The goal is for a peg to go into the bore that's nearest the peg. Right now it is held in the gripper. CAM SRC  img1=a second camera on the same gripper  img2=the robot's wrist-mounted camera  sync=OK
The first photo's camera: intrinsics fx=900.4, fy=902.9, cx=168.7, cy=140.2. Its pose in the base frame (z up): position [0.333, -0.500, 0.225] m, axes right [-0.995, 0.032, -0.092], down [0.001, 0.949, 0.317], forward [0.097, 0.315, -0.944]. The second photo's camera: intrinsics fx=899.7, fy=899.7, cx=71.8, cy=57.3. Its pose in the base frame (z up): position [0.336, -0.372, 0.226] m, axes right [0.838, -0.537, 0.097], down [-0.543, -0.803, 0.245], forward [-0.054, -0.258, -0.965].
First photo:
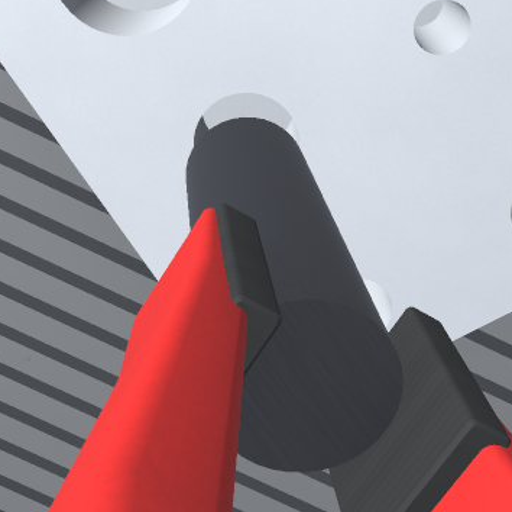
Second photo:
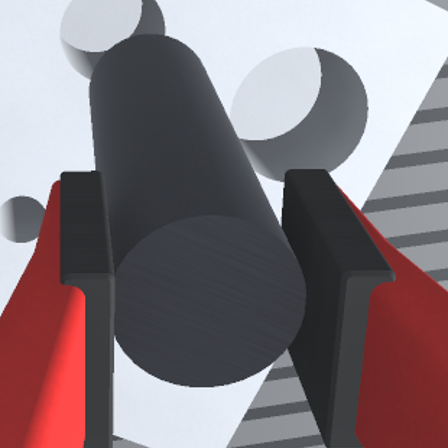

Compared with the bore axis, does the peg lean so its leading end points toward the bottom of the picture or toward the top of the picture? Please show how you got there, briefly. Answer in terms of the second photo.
Leading end at (148, 91)
50 mm back along its center line: (179, 202)
If it were straight, that would be at (207, 182)
The difference has a component of 19.2 px toward the bottom of the picture
At about 6.07 px/mm, that's 19.2 / 6.07 = 3.2 mm
Its back end leans asin(3.2 / 50) = 4° that way, so its leading end points toward the top of the picture
Answer: up
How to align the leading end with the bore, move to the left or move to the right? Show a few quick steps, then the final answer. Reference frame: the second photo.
Leading end at (148, 91), bore at (112, 32)
Gap along the axis ≈ 35.4 mm
Pushed straight in, it lands at (122, 50)
Its miss has a component of 10.3 px to the right
Scale that way ≈ 4.06 px/mm
Offset = 10.3 / 4.06 = 2.5 mm
Answer: left
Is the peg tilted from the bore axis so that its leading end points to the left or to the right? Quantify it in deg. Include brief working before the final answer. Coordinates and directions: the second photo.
Leading end at (148, 91)
50 mm back along its center line: (179, 202)
If it were straight, that would be at (207, 182)
The difference has a component of 27.0 px to the left
At about 6.4 px/mm, that's 27.0 / 6.4 = 4.2 mm
Its back end leans asin(4.2 / 50) = 5° that way, so its leading end points to the right
Answer: right, 5°
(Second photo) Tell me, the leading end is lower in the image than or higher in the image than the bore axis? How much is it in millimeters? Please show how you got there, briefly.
Leading end at (148, 91), bore at (112, 32)
Gap along the axis ≈ 35.4 mm
Pushed straight in, it lands at (122, 50)
Its miss has a component of 18.0 px toward the bottom of the picture
Scale that way ≈ 3.99 px/mm
Offset = 18.0 / 3.99 = 4.5 mm
Answer: lower, 4.5 mm
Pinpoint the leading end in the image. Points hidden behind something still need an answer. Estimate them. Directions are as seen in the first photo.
(245, 174)
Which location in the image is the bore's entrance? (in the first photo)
(246, 143)
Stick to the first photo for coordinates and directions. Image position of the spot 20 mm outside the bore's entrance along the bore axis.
(245, 172)
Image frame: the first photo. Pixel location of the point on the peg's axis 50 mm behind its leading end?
(276, 286)
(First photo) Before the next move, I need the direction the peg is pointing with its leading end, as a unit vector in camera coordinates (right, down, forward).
[-0.01, -0.31, 0.95]
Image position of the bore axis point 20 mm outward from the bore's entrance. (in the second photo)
(125, 52)
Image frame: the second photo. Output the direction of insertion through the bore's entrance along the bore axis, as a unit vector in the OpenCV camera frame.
[-0.10, -0.25, 0.96]
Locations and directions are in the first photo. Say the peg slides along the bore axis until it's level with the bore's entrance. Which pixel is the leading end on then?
(247, 123)
